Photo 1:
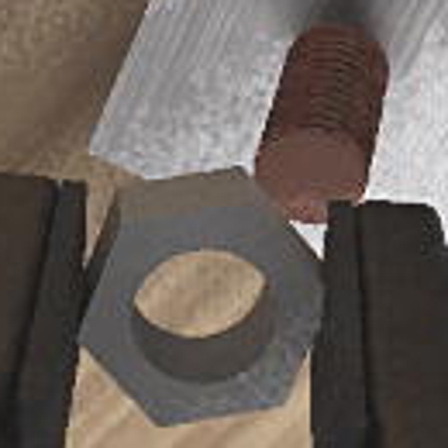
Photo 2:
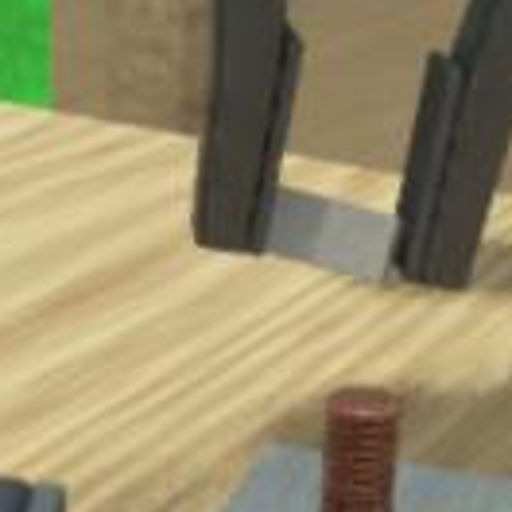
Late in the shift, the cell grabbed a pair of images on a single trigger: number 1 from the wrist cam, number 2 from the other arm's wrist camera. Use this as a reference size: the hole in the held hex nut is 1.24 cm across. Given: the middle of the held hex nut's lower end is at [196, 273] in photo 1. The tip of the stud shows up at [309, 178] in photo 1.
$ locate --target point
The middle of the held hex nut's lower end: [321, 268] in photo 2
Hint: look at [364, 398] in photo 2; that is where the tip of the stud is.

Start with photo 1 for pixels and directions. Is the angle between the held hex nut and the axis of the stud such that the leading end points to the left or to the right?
left

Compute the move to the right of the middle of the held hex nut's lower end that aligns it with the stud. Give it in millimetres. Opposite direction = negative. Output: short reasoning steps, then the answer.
Leading end at [196, 273], stud at [309, 178]
Gap along the axis ≈ 20.4 mm
Pushed straight on, it lands at [235, 154]
Its miss has a component of 77.4 px to the left
Scale that way ≈ 10.03 px/mm
Offset = 77.4 / 10.03 = 7.7 mm
=> 7.7

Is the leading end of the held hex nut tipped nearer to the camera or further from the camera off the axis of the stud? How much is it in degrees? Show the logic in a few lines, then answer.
Leading end at [196, 273]
10 mm back along its center line: [204, 317]
If it were straight, that would be at [173, 340]
The difference has a component of 26.6 px nearer to the camera
At about 9.03 px/mm, that's 26.6 / 9.03 = 2.9 mm
Its tail end leans asin(2.9 / 10) = 17° that way, so its leading end points further from the camera
=> further, 17°
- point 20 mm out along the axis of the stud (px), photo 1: [278, 297]
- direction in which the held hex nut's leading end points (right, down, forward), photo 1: [-0.04, -0.31, 0.95]
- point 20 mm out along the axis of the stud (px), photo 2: [373, 274]
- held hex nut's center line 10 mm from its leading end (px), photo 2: [339, 203]
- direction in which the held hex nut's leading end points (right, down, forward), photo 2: [-0.26, 0.96, 0.11]
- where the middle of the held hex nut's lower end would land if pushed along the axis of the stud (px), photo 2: [314, 394]
